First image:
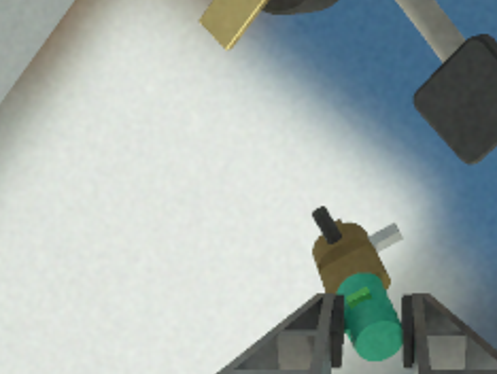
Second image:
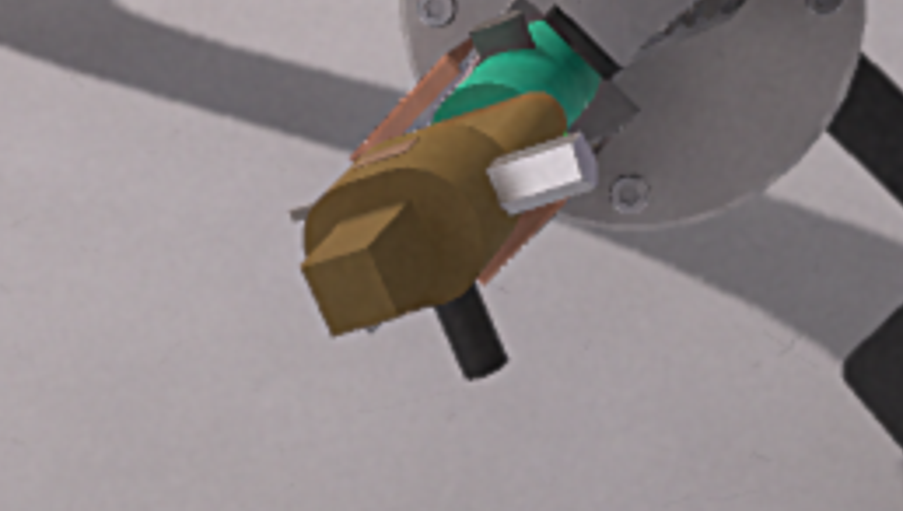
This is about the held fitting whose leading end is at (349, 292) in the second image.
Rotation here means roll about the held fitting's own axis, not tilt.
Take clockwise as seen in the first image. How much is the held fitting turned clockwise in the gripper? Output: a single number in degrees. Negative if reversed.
-26
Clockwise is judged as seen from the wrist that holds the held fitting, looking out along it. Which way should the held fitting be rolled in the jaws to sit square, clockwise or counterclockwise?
Clockwise
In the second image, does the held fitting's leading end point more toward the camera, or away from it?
Toward
